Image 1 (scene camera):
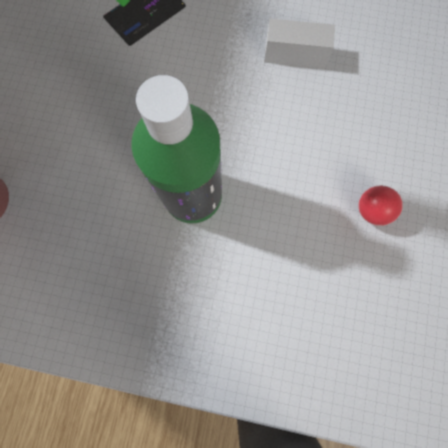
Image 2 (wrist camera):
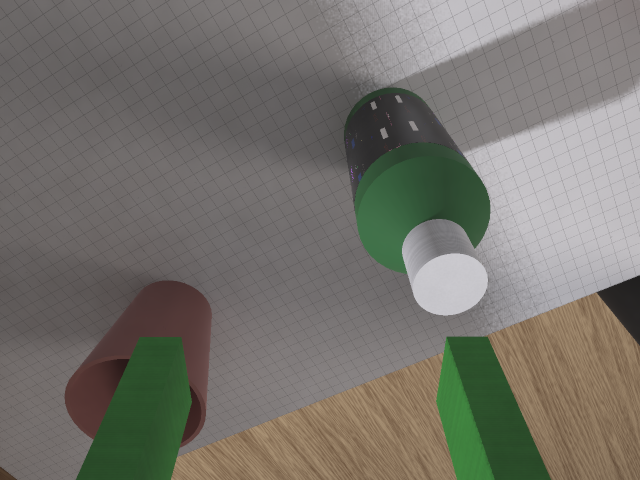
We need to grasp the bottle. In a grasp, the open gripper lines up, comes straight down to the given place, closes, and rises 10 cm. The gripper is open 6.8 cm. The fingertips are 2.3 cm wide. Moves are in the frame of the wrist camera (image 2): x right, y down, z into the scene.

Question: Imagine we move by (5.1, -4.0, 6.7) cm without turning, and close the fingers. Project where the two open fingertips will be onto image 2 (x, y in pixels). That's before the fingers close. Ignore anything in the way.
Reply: (357, 227) and (528, 227)

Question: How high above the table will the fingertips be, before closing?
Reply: 16.0 cm

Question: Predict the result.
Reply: It's held firmly, and lifts cleanly.

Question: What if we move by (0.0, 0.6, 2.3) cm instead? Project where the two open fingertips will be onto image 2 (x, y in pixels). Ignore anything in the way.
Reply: (206, 371) and (423, 370)

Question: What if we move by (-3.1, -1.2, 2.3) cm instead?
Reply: (108, 312) and (325, 312)

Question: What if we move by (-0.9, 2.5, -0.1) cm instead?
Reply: (152, 461) and (406, 460)

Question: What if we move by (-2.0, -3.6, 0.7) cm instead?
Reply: (123, 234) and (364, 234)
